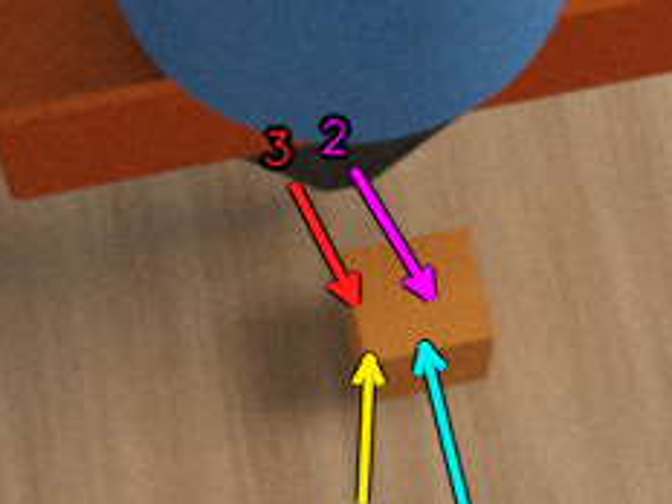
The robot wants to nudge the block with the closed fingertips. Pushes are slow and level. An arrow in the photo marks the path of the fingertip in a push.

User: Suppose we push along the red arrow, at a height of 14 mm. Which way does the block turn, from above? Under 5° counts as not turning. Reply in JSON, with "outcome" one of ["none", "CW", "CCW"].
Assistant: {"outcome": "CCW"}

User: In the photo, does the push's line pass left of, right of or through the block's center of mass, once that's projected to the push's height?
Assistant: Left of it

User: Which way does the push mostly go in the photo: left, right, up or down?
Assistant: down
